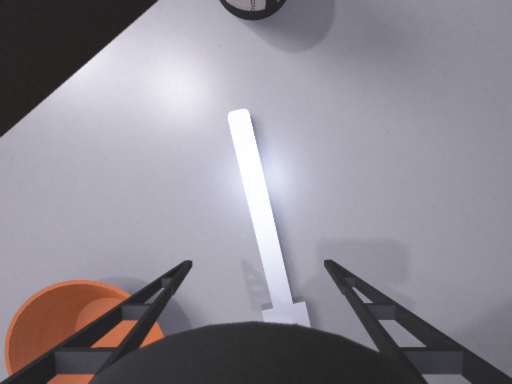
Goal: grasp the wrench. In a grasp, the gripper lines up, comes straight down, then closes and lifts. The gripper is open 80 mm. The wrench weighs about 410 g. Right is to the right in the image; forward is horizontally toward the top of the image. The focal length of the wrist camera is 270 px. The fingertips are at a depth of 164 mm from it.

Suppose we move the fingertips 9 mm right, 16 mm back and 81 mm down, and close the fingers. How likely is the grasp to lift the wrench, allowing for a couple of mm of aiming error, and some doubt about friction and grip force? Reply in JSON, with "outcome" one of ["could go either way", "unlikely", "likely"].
{"outcome": "could go either way"}

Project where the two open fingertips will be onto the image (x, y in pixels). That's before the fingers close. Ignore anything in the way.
[224, 248] and [312, 247]

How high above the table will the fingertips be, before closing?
9 mm

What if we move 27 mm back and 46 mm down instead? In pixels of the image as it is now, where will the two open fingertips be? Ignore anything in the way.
[207, 275] and [308, 275]

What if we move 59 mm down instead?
[209, 237] and [306, 237]
